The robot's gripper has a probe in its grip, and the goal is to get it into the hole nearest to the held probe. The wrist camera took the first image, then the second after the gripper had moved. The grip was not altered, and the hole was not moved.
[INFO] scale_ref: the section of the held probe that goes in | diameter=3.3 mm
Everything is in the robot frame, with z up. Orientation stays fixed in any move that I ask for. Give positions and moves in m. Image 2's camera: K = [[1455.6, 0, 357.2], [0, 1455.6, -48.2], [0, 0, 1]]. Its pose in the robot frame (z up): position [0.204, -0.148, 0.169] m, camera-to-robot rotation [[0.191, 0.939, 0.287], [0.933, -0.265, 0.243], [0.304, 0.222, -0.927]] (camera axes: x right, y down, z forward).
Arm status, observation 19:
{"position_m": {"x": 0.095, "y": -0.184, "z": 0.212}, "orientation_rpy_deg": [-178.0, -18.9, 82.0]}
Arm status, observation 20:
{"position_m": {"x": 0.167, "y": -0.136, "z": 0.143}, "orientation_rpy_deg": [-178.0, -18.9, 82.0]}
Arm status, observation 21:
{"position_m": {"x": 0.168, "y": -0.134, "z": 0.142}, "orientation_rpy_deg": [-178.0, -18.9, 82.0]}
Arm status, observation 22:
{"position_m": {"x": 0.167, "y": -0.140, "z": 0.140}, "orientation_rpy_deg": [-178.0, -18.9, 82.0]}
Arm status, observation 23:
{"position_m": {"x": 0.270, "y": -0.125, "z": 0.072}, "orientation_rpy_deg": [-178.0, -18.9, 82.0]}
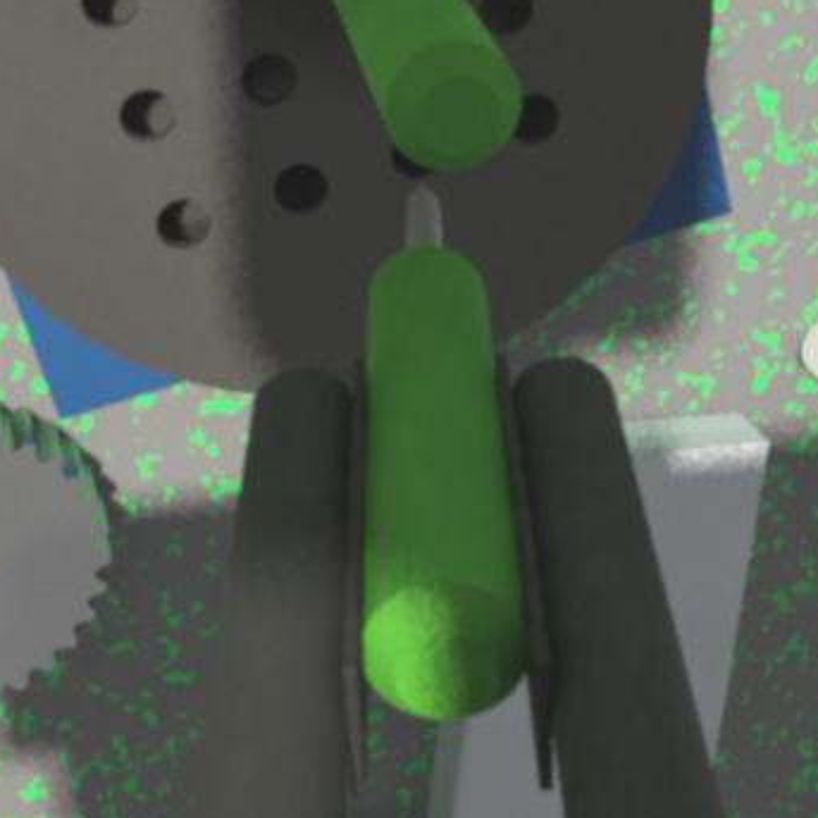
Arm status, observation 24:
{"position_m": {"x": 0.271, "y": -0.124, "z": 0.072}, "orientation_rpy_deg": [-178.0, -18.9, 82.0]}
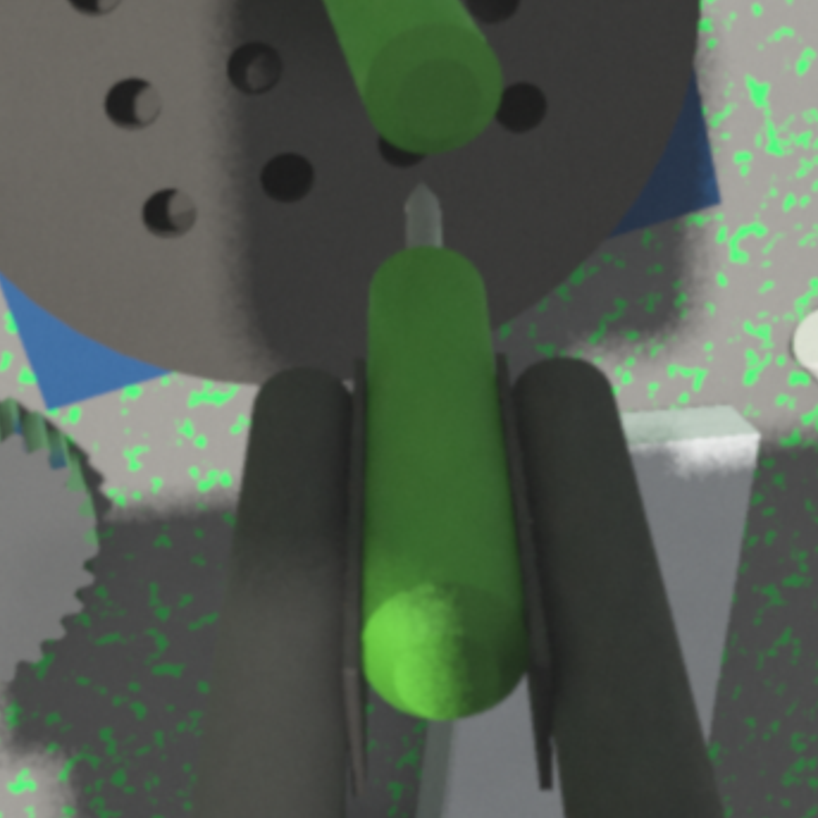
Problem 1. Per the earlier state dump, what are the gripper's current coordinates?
{"x": 0.271, "y": -0.124, "z": 0.072}
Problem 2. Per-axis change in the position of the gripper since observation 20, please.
{"x": 0.104, "y": 0.012, "z": -0.071}
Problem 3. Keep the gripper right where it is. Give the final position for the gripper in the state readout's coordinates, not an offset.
{"x": 0.271, "y": -0.124, "z": 0.072}
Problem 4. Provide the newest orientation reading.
[-178.0, -18.9, 82.0]
